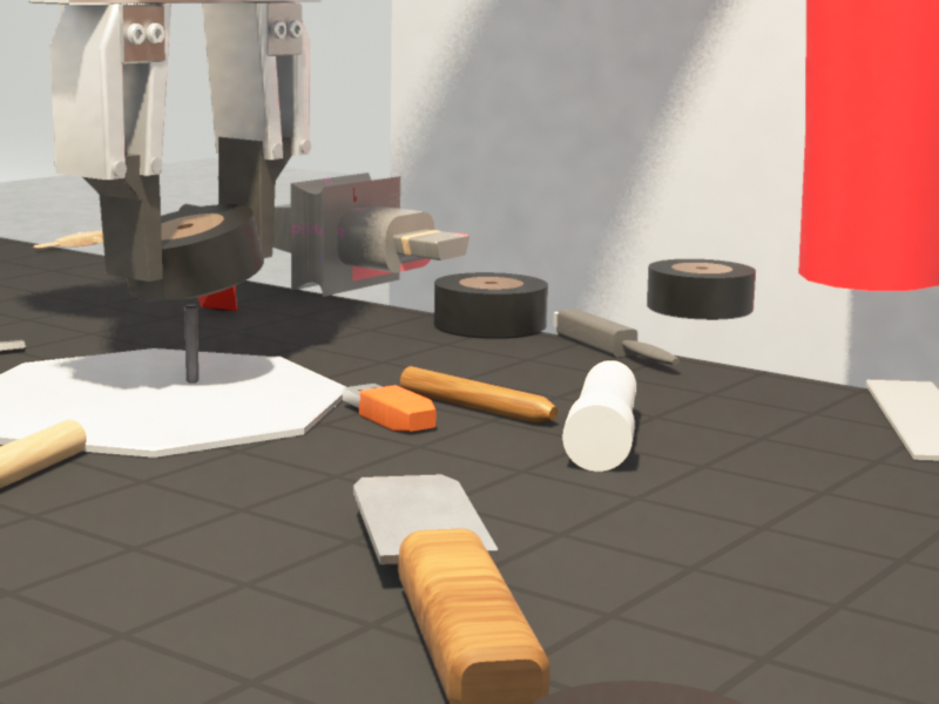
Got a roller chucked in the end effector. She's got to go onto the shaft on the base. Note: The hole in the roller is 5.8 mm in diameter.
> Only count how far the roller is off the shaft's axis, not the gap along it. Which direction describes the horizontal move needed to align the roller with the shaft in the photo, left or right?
Left
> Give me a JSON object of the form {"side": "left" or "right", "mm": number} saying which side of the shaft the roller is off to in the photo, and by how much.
{"side": "right", "mm": 2.4}
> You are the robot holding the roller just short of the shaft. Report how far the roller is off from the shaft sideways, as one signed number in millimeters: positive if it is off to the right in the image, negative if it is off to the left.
+2.4 mm
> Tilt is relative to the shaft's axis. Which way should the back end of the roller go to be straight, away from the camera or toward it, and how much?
Away from the camera, 6.0 degrees.
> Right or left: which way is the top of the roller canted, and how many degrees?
Left, 12.3 degrees
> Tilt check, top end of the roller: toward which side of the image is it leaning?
Left
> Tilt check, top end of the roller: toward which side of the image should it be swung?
Right
